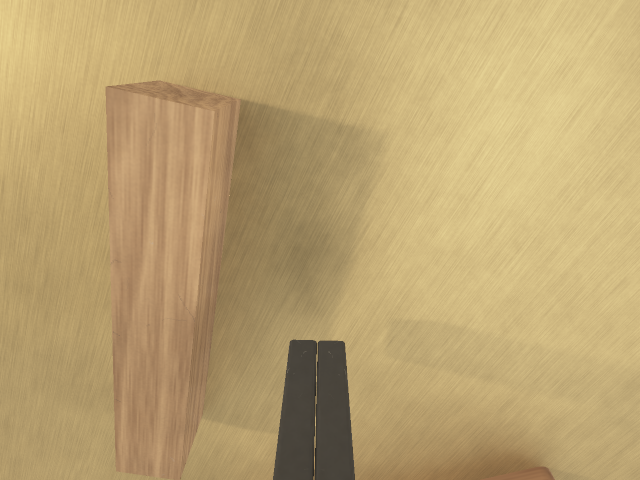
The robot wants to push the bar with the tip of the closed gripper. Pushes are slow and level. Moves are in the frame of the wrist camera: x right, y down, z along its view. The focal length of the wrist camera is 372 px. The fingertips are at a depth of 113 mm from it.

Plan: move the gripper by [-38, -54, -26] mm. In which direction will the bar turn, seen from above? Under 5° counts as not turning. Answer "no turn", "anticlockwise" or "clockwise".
anticlockwise

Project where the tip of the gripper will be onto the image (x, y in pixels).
[155, 163]

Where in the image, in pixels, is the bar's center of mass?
[171, 307]

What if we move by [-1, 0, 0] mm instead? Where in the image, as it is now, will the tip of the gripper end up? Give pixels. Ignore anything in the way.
[313, 359]

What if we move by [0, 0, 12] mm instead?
[317, 348]
